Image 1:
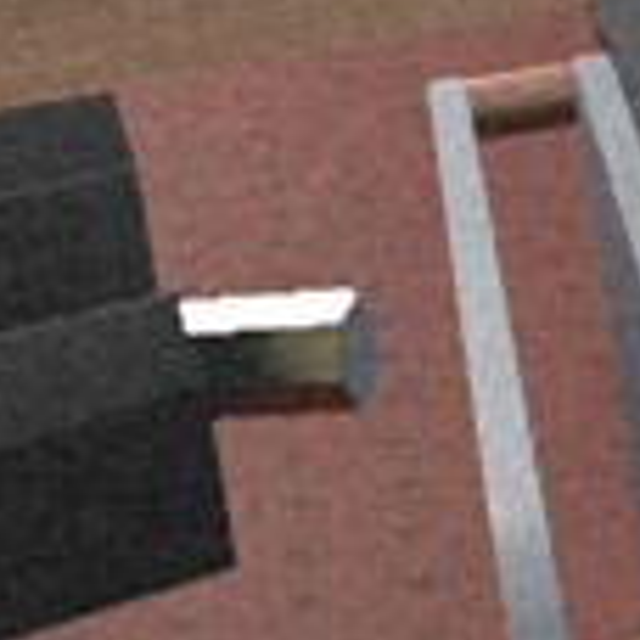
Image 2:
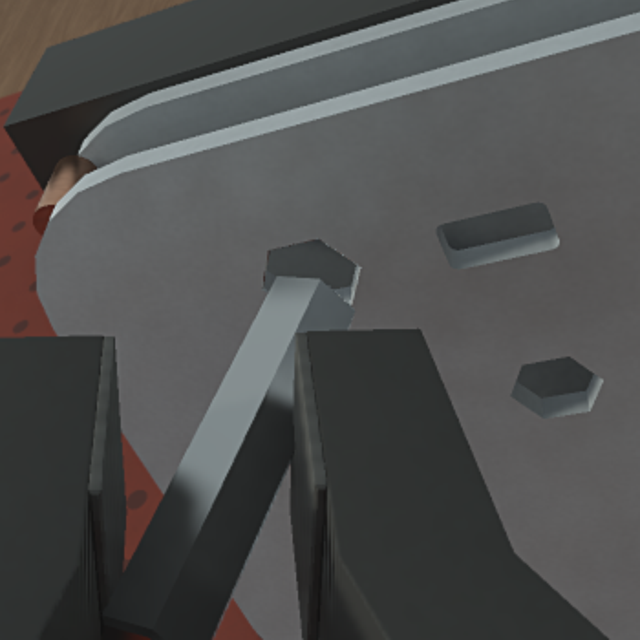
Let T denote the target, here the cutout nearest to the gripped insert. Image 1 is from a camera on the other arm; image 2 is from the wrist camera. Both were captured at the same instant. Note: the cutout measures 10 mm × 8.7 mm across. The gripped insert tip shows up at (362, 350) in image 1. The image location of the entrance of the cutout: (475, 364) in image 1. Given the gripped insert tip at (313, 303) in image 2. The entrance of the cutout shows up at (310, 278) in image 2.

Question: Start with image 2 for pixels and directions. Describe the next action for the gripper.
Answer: Tilt the gripped insert's rear end 15° right and 9° towards the camera, pivoting on its tip. Twist it 4° counterclockwise, as seen from its rear end. Move the gripped insert 1 mm left and 4 mm away from the camera. Then push it straight in.
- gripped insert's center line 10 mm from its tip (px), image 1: (234, 359)
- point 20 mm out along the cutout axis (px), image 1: (206, 410)
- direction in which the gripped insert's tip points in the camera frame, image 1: [0.96, -0.08, -0.28]
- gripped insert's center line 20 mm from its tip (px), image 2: (221, 495)
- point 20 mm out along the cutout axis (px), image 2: (290, 443)
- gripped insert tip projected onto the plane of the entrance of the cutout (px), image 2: (319, 246)
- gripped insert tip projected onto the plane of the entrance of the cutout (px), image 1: (469, 332)
